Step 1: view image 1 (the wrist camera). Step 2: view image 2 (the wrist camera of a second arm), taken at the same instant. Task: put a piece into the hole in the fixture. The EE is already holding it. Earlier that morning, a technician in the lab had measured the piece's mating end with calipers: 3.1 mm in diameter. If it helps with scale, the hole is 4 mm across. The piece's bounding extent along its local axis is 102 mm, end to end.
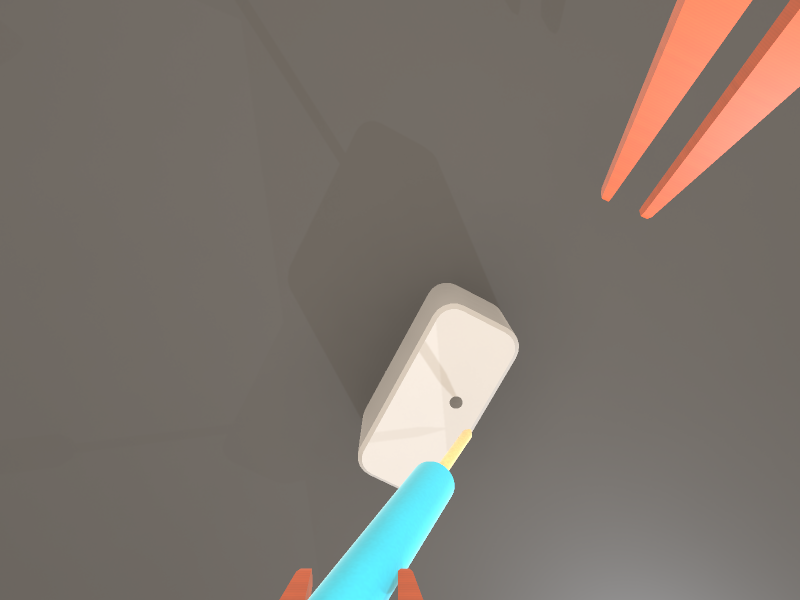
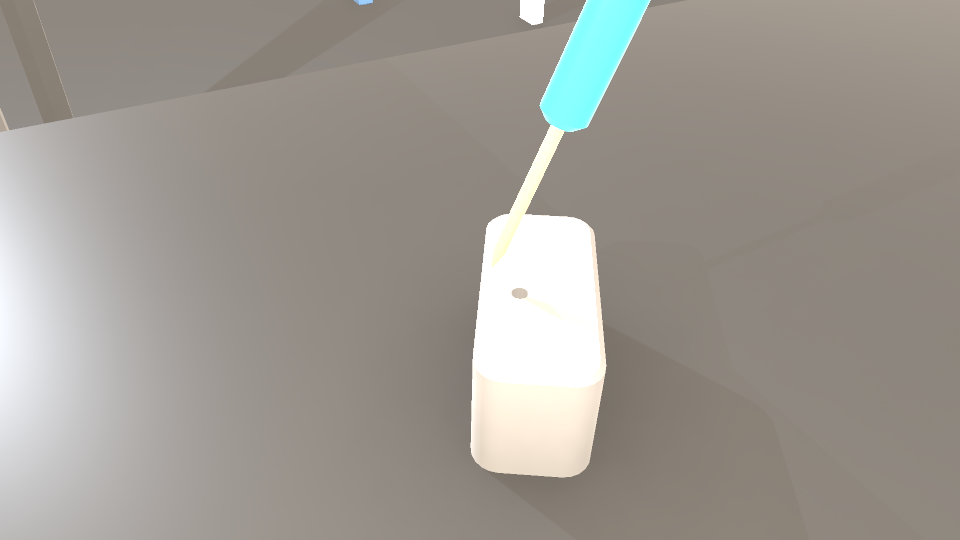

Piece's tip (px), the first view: [470, 429]
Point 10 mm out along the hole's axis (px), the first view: [458, 415]
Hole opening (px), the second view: [519, 293]
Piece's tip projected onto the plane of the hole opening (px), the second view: [491, 280]
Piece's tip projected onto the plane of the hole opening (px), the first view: [469, 423]
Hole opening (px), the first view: [456, 402]
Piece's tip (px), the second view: [492, 266]
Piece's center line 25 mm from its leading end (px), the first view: [449, 459]
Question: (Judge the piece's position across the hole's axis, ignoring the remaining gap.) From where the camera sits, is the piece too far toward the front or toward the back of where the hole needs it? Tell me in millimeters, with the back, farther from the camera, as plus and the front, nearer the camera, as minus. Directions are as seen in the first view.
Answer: +7.7 mm
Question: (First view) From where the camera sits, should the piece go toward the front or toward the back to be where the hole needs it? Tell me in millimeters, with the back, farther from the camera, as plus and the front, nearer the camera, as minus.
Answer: -7.7 mm
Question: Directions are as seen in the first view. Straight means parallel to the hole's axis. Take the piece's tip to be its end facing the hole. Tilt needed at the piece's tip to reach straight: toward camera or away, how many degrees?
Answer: Toward, 10°
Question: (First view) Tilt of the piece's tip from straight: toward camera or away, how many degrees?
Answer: Away, 10°
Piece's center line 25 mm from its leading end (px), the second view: [534, 177]
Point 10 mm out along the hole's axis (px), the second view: [522, 259]
